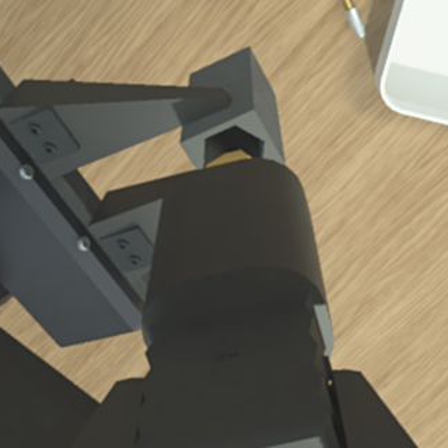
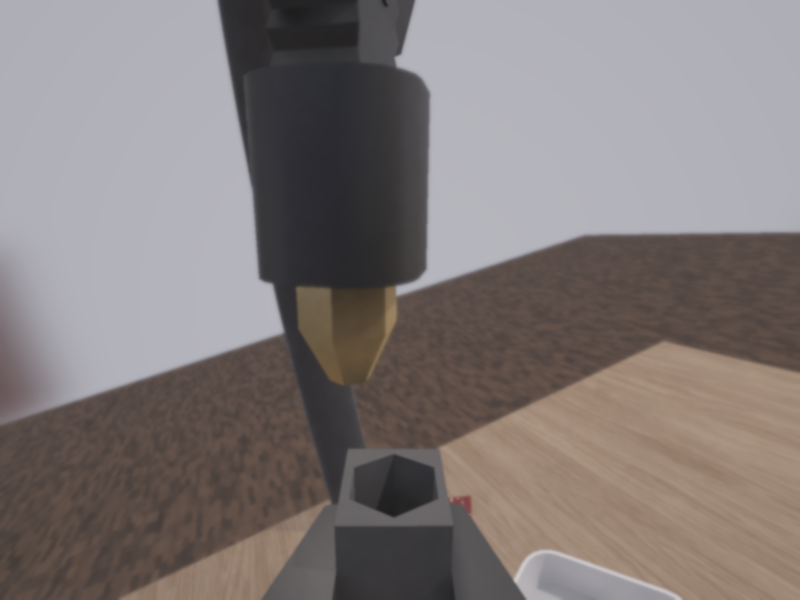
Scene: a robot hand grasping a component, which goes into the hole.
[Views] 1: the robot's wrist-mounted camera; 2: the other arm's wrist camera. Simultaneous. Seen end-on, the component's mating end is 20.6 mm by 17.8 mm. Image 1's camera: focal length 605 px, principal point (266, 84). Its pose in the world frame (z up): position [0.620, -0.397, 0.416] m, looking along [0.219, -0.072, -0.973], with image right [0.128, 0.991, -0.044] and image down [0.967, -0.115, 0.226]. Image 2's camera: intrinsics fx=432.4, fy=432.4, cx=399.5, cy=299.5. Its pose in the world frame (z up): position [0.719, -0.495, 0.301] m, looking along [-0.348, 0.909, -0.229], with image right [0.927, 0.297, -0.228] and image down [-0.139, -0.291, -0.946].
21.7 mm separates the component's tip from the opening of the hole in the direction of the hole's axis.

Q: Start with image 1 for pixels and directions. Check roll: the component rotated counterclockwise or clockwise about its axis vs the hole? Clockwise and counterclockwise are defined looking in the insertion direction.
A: Clockwise
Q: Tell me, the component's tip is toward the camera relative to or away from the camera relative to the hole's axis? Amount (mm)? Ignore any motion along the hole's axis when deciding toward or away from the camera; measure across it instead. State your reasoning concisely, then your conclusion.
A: Image 1: tip at (236, 163), hole at (233, 154)
Image 2: tip at (350, 377), hole at (393, 482)
Let g be the gap along the axis, d the offset away from image 1's camera, and s the offset to the right in image 1
s ≈ 0.8 mm
In image 1 it looks 2.3 mm out along the axis: 0.53 g + 0.85 d = 2.3
In image 2 it looks 20.8 mm out along the axis: 0.8 g - 0.27 d + 0.53 s = 20.8
Solving: g = 21.8 mm, d = -10.9 mm
Final answer: 10.9 mm toward
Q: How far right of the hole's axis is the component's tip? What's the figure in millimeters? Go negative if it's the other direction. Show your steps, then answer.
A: Tip at (236, 163), hole at (233, 154)
Gap along the axis ≈ 21.7 mm
Pushed straight in, it lands at (235, 123)
Its miss has a component of 2.8 px right
Scale that way ≈ 3.35 px/mm
Offset = 2.8 / 3.35 = 0.8 mm
Final answer: 0.8
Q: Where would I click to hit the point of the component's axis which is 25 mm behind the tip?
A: (237, 224)
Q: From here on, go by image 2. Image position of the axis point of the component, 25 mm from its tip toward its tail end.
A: (347, 261)
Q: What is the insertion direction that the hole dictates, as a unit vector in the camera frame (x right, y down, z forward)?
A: [0.00, 0.97, 0.24]
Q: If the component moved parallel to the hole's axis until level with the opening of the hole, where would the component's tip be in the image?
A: (352, 466)
